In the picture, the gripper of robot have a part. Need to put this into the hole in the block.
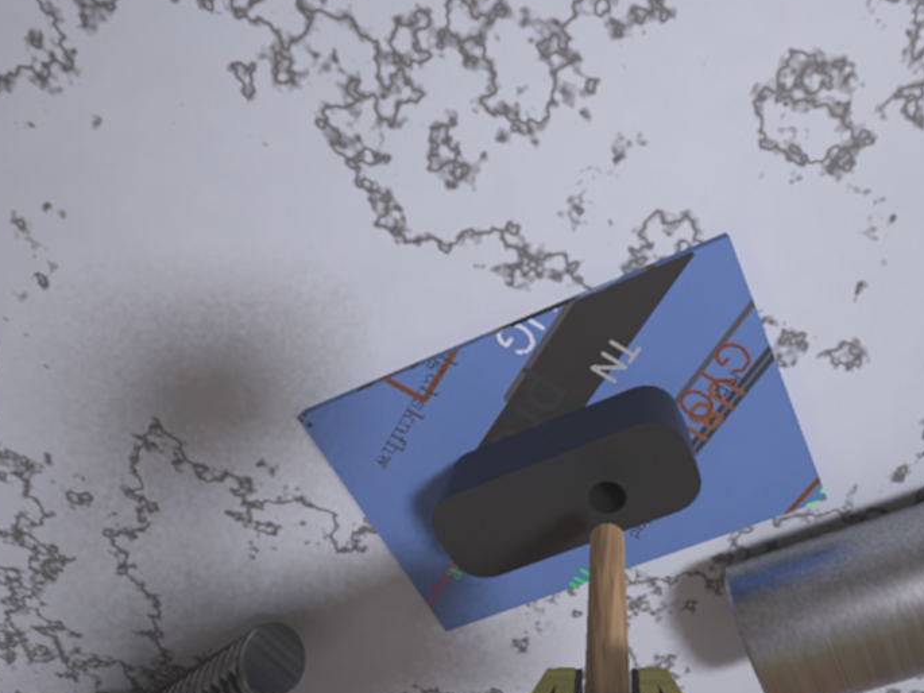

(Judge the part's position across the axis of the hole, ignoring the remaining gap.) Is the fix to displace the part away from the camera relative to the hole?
No

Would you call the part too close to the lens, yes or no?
No

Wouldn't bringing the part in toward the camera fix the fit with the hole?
Yes
